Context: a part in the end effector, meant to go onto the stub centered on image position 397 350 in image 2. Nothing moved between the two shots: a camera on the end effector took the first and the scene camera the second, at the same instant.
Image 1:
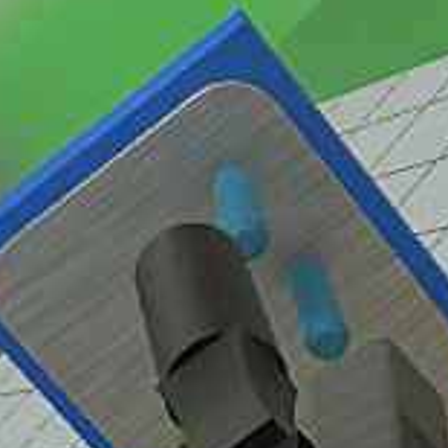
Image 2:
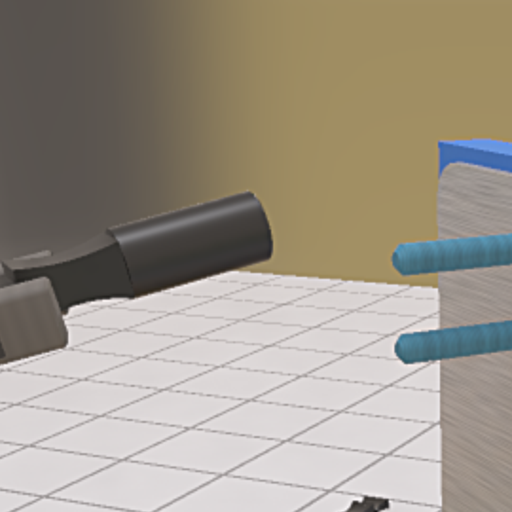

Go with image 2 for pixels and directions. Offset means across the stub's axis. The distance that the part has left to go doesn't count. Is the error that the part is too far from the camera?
No

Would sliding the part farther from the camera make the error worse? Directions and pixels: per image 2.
No

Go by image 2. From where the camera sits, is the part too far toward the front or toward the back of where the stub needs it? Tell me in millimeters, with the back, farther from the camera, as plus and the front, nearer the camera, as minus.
-1.6 mm

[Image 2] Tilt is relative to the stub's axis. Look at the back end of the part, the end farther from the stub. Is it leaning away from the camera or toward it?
Away

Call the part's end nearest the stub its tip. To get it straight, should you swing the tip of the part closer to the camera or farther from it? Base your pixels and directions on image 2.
farther

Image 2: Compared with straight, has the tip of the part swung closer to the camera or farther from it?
closer

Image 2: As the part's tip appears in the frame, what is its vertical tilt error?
Tip tilted up

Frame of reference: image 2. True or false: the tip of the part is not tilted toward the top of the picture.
False

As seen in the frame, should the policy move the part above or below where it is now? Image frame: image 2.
Below
